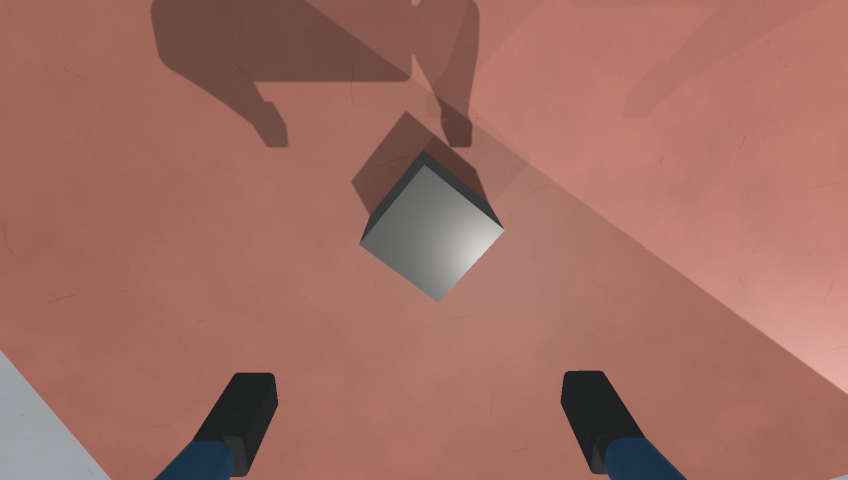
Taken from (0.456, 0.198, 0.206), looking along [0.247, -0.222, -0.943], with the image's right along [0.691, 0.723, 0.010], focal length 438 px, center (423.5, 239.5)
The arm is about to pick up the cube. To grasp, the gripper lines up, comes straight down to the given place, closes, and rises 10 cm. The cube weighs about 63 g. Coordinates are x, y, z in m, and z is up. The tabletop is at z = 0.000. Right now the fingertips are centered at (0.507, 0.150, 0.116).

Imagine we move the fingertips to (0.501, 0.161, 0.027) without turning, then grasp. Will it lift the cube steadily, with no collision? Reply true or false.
true

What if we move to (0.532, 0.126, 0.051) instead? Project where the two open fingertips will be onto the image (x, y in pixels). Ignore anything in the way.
(336, 355) and (506, 354)

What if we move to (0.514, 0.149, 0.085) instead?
(322, 339) and (542, 338)

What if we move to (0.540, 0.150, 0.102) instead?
(378, 424) and (614, 422)

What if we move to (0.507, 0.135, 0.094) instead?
(268, 369) and (499, 367)

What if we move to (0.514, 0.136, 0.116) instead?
(265, 436) and (538, 434)

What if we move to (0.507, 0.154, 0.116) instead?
(287, 379) and (574, 378)

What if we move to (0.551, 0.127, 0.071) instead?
(364, 415) and (548, 414)

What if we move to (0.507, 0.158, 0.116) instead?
(301, 367) and (590, 366)
